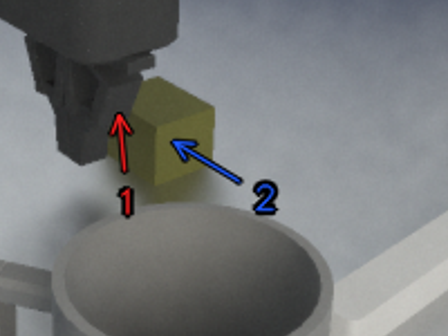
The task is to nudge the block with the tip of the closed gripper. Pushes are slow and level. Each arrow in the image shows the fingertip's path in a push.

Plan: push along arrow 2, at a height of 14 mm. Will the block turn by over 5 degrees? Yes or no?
No
